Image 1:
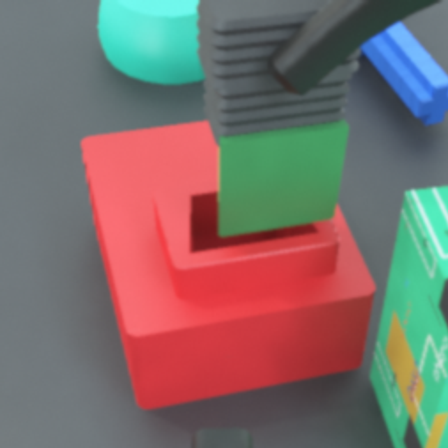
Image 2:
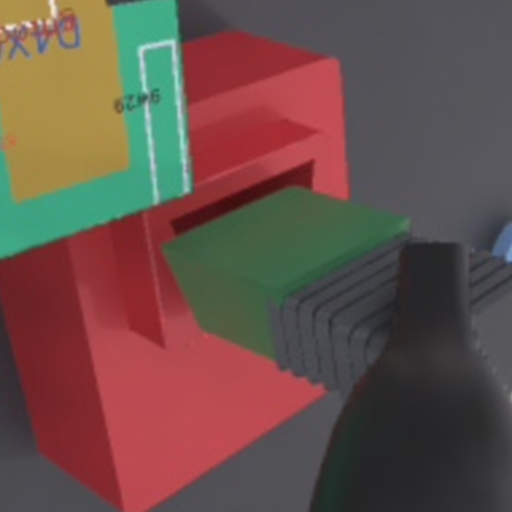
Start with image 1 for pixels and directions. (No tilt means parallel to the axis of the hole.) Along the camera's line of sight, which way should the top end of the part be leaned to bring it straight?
Away from the camera
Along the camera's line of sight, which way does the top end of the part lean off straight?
Toward the camera
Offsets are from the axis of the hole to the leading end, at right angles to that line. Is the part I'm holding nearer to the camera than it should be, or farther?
It's farther than it should be.
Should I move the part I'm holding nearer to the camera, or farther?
I should move it nearer.
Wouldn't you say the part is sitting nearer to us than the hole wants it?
No
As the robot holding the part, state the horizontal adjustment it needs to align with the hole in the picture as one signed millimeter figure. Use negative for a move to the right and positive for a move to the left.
+5.8 mm
